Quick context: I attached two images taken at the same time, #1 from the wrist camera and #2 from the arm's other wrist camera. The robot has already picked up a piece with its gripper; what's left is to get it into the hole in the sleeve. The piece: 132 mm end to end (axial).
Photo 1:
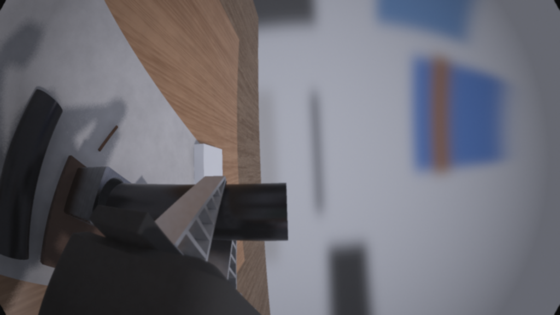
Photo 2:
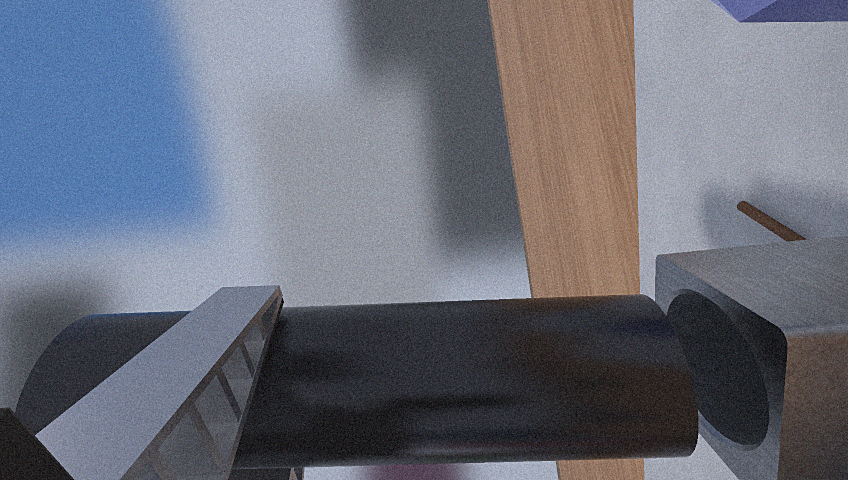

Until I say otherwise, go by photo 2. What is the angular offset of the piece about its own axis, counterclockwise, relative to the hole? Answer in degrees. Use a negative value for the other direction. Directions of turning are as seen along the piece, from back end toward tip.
-22

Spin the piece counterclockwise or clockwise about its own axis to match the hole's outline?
counterclockwise

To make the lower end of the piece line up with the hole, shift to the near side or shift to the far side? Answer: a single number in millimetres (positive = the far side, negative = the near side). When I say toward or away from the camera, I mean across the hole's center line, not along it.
0

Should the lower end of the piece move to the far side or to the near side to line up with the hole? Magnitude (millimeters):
0 mm

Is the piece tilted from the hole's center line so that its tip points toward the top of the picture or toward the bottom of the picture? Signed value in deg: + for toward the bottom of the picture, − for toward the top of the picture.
4
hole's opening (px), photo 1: (113, 201)
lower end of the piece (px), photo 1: (119, 203)
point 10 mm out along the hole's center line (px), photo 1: (119, 202)
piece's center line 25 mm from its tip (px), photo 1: (140, 205)
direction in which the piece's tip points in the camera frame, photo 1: [-1.00, 0.04, 0.03]
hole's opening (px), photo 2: (704, 363)
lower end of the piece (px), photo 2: (657, 368)
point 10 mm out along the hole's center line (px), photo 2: (659, 367)
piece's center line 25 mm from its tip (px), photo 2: (543, 372)
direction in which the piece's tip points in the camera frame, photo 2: [1.00, -0.04, -0.03]
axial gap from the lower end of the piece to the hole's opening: 11 mm
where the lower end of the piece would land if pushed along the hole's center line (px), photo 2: (705, 363)
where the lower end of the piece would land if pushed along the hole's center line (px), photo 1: (113, 202)

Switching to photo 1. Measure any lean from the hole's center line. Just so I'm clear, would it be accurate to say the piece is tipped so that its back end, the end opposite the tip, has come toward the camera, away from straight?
No

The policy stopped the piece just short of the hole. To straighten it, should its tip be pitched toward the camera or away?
Its tip should be pitched away from the camera.
